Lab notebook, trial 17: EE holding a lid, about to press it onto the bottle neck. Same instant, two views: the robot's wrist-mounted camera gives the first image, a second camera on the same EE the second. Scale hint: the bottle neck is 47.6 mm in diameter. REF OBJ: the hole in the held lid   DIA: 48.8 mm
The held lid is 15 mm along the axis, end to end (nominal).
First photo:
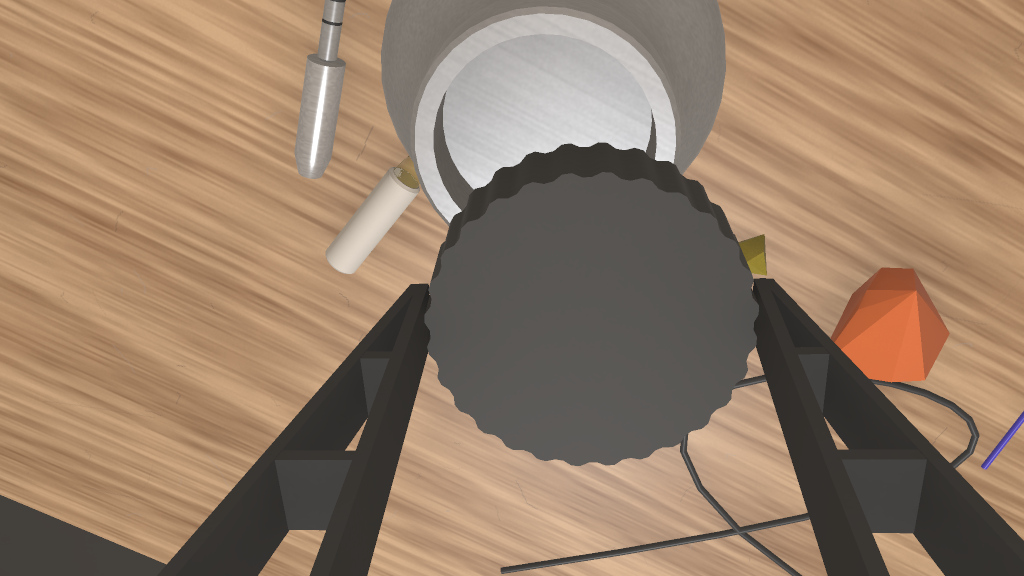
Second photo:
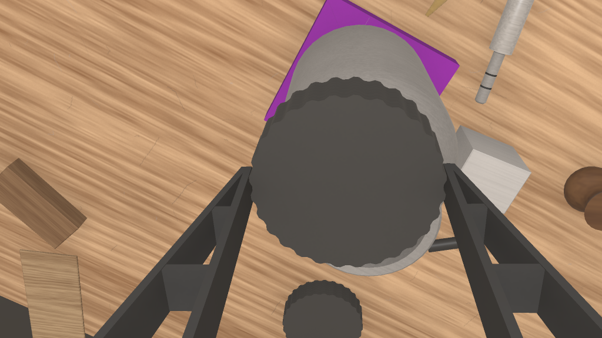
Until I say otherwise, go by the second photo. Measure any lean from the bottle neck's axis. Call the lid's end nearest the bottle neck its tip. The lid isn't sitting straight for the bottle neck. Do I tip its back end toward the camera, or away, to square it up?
Toward
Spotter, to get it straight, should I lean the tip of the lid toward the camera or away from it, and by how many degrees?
Away from the camera, 1.9°
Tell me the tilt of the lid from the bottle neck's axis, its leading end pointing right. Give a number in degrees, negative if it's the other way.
+1.4
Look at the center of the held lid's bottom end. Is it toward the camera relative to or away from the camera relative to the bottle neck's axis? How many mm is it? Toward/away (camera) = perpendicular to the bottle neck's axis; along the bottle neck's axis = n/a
24 mm toward
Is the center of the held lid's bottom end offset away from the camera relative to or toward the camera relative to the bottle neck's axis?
toward
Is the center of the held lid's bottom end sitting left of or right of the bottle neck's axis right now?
left
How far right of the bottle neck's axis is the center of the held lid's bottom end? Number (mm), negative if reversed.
-6
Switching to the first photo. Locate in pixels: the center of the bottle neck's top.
(544, 146)
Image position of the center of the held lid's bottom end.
(587, 289)
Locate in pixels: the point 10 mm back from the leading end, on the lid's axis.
(589, 316)
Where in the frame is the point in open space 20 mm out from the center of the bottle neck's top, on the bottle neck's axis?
(539, 189)
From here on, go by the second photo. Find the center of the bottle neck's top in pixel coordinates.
(369, 219)
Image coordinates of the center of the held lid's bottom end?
(347, 163)
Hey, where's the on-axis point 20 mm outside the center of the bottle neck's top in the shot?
(372, 252)
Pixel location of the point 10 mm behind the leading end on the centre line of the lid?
(346, 179)
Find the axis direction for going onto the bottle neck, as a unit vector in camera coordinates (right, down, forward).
[0.07, -0.42, 0.90]
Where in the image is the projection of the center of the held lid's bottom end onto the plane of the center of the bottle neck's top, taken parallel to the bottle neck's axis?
(346, 152)
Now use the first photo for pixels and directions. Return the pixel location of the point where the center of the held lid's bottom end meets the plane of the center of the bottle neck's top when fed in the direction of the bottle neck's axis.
(587, 269)
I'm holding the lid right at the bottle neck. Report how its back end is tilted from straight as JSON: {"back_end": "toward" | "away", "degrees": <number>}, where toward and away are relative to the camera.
{"back_end": "toward", "degrees": 2.1}
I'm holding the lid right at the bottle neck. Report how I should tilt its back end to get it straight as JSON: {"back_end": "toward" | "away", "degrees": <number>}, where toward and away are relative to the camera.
{"back_end": "away", "degrees": 2.1}
